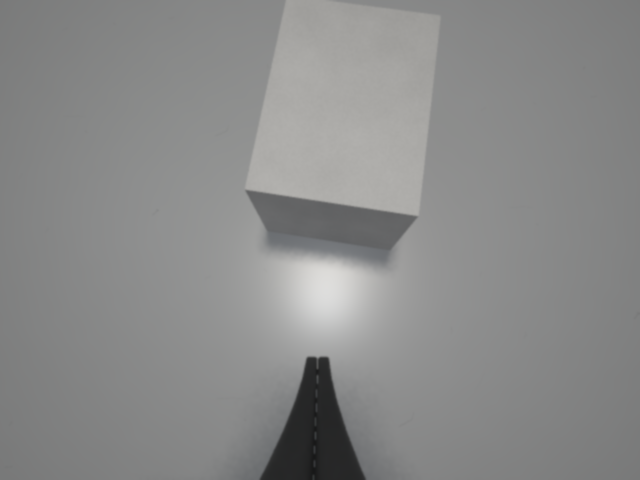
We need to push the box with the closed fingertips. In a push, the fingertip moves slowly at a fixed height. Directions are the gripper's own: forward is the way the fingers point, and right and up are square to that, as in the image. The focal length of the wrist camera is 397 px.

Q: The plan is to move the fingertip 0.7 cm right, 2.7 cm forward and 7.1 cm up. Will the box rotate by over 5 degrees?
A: No
